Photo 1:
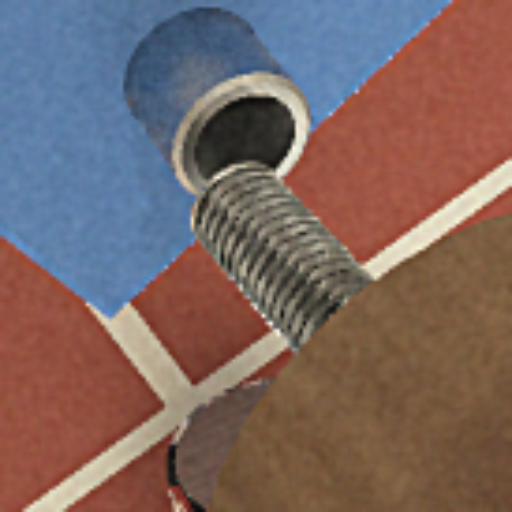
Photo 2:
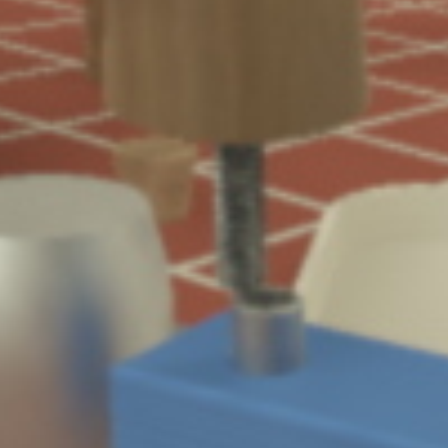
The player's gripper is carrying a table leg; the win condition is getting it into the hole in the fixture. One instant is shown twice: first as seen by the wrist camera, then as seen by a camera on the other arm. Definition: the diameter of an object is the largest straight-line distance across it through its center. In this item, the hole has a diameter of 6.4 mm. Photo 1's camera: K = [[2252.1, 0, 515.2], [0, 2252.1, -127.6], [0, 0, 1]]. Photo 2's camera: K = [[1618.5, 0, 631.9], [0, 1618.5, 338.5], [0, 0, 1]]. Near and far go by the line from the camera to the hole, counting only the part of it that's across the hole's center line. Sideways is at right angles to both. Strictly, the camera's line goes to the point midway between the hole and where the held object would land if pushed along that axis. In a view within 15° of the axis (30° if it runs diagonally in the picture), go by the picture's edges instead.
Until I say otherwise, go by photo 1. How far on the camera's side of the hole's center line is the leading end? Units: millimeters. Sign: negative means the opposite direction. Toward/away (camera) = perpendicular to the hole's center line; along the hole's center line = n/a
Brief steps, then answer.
Photo 1: leading end at (232, 202), hole at (245, 141)
Photo 2: leading end at (241, 282), hole at (267, 298)
Let g be the gap along the axis, d the offset away from photo 1's camera, and s the offset to the right in photo 1
s ≈ -2.7 mm
In photo 1 it looks 2.4 mm out along the axis: 0.65 g + 0.76 d + 0.01 s = 2.4
In photo 2 it looks 1.9 mm out along the axis: 0.93 g - 0.26 d - 0.24 s = 1.9
Solving: g = 1.8 mm, d = 1.6 mm
Final answer: -1.6
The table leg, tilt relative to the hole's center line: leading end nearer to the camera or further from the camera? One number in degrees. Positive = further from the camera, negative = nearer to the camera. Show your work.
Leading end at (232, 202)
20 mm back along its center line: (417, 408)
If it were straight, that would be at (382, 413)
The difference has a component of 19.5 px further from the camera
At about 12.95 px/mm, that's 19.5 / 12.95 = 1.5 mm
Its back end leans asin(1.5 / 20) = 4° that way, so its leading end points nearer to the camera
Final answer: -4
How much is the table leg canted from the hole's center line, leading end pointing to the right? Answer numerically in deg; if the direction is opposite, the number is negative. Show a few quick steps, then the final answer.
Leading end at (232, 202)
20 mm back along its center line: (417, 408)
If it were straight, that would be at (382, 413)
The difference has a component of 31.2 px to the right
At about 19.59 px/mm, that's 31.2 / 19.59 = 1.6 mm
Its back end leans asin(1.6 / 20) = 5° that way, so its leading end points to the left
Final answer: -5
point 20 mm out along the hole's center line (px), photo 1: (395, 343)
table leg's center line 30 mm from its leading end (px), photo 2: (237, 42)
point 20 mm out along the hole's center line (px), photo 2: (265, 137)
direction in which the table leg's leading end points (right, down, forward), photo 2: [-0.10, 0.88, 0.47]
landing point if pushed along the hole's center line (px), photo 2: (242, 296)
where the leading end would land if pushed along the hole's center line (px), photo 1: (220, 185)
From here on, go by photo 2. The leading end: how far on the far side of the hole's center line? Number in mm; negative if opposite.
0.7
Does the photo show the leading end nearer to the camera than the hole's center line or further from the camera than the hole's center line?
further
